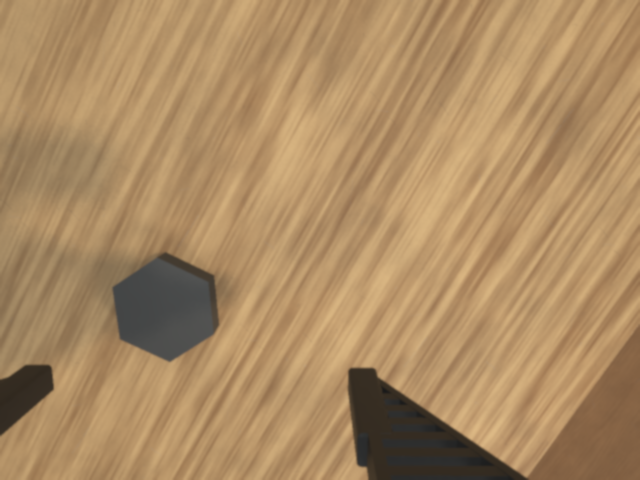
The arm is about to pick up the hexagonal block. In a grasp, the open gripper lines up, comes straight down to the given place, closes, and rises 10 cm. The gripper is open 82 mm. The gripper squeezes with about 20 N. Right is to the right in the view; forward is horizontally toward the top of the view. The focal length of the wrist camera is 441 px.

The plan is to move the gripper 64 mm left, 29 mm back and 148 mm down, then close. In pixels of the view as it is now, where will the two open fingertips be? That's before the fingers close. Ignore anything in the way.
[96, 304] and [228, 305]

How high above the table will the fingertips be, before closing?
10 mm

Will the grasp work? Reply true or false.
true
